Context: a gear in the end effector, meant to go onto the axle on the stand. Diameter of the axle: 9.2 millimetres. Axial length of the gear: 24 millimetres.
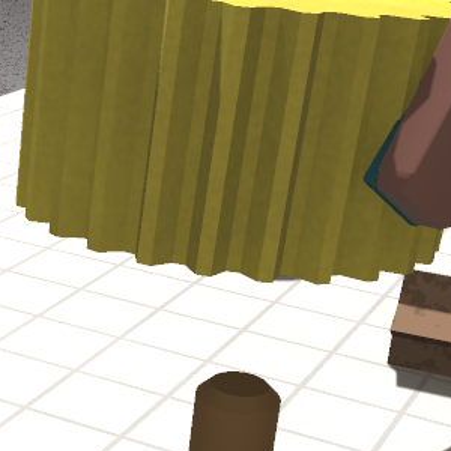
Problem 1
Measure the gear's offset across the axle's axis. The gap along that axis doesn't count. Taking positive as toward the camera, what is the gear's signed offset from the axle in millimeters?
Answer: -6 mm
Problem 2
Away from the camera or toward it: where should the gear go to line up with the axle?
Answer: Toward it
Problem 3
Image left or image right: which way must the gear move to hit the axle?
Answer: Image right
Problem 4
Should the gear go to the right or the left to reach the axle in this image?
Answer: The right
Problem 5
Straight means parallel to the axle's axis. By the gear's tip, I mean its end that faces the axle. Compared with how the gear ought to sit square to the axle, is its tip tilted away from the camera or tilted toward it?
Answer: Toward it
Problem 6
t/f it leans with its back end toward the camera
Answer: false
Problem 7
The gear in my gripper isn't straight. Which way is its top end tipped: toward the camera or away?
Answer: Away from the camera.
